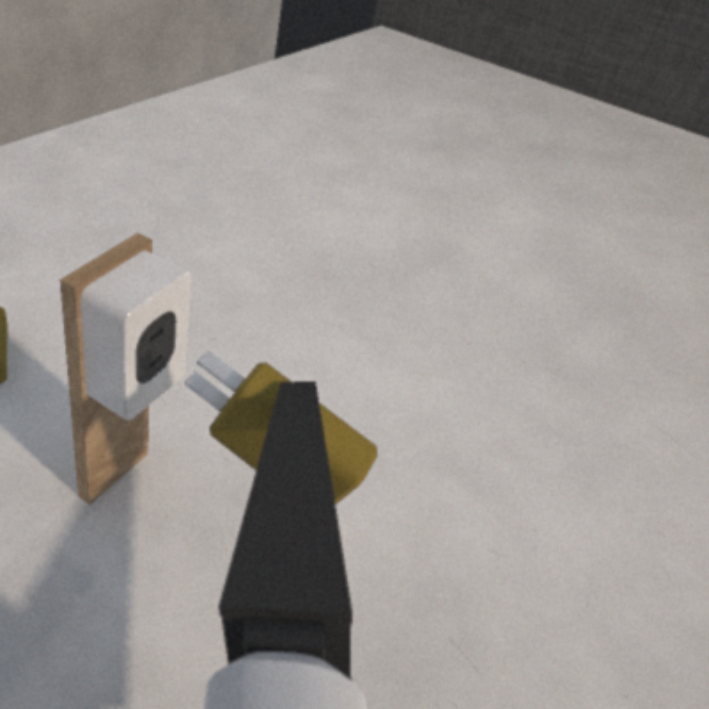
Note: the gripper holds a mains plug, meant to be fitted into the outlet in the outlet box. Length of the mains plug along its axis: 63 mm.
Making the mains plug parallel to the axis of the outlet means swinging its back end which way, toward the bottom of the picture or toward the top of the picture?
Up

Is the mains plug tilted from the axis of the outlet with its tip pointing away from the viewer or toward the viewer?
Toward

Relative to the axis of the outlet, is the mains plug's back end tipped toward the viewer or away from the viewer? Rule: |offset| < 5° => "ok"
Away

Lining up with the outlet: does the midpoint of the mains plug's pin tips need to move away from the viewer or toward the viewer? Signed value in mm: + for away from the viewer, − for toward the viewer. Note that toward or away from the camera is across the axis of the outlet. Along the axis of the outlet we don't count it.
15

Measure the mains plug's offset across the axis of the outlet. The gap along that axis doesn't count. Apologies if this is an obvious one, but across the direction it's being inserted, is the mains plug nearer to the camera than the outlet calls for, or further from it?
nearer

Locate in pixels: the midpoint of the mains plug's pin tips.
[195, 366]

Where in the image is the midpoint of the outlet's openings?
[156, 348]

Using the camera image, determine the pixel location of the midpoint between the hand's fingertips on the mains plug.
[300, 446]

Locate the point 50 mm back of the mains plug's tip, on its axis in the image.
[317, 461]

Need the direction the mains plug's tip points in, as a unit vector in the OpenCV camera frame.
[-0.79, -0.61, 0.11]

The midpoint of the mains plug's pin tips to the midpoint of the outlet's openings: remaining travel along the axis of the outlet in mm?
24 mm

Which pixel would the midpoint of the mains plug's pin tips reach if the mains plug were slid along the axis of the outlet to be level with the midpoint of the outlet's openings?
[140, 335]

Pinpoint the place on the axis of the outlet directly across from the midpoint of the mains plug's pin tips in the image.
[209, 378]
